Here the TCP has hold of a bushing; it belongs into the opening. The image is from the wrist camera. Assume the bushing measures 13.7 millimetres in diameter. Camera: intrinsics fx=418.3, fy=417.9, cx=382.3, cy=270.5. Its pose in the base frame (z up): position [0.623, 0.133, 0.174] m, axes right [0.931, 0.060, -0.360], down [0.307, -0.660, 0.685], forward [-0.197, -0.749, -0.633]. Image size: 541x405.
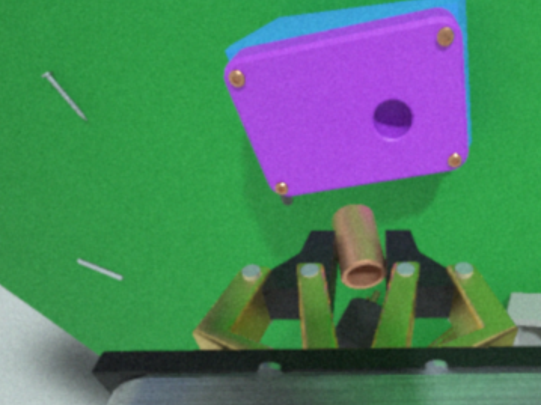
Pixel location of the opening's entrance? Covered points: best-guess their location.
(392, 120)

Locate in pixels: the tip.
(353, 219)

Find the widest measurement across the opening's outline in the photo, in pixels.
40 px

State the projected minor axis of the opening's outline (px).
38 px

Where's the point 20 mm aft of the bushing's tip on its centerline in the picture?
(363, 268)

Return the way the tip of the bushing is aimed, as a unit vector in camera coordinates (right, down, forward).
[-0.19, -0.79, 0.58]

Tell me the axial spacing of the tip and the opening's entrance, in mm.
37 mm

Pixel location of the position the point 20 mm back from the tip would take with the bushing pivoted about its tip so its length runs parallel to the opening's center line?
(349, 261)

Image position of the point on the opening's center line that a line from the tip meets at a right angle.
(393, 173)

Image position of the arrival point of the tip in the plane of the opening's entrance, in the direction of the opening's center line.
(358, 163)

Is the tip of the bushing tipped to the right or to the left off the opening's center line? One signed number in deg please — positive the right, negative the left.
-12

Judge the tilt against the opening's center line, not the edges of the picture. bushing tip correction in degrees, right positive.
12

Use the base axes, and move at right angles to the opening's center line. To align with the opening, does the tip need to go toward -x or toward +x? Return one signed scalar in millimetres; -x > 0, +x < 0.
-10

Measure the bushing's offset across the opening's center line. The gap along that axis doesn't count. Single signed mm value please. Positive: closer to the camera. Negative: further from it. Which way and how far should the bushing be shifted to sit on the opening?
18

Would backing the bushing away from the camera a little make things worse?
Yes

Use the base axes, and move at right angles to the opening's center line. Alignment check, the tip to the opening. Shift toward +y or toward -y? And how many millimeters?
+y, 18 mm

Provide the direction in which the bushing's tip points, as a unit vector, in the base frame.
[-0.53, 0.08, -0.84]

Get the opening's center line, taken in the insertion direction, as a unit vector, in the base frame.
[-0.35, -0.09, -0.93]

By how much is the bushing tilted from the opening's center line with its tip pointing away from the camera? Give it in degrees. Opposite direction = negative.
-10

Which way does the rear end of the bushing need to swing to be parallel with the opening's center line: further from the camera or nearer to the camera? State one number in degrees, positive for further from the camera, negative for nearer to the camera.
-10

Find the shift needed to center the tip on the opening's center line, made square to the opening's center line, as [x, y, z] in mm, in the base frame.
[10.4, 17.5, -5.6]
